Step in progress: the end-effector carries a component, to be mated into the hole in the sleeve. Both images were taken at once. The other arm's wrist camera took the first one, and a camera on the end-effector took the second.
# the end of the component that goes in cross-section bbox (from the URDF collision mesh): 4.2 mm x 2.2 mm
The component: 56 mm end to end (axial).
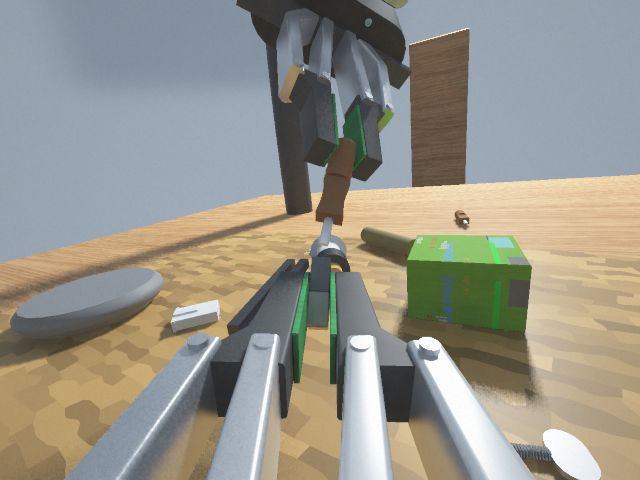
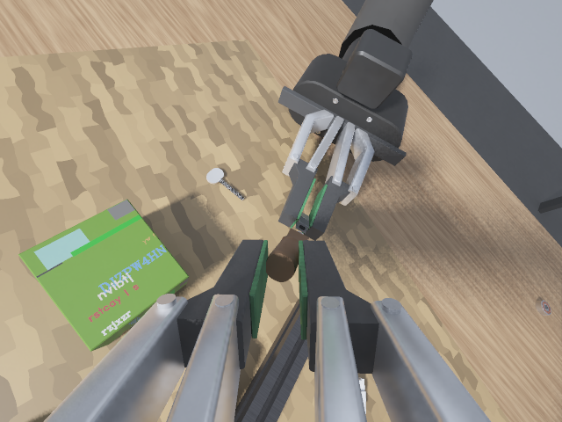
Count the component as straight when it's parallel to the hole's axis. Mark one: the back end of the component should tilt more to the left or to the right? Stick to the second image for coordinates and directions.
right
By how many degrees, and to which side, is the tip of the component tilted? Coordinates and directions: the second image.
7° to the right
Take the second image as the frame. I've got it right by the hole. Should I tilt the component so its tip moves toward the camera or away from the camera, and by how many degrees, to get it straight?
Tip toward the camera, 4°
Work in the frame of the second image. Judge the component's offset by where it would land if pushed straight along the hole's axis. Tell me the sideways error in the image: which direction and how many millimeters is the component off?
Left, 0.9 mm
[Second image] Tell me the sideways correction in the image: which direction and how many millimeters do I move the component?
Right, 0.9 mm
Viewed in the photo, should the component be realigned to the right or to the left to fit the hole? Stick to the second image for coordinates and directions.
Right
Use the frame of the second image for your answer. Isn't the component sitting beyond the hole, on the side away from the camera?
Yes
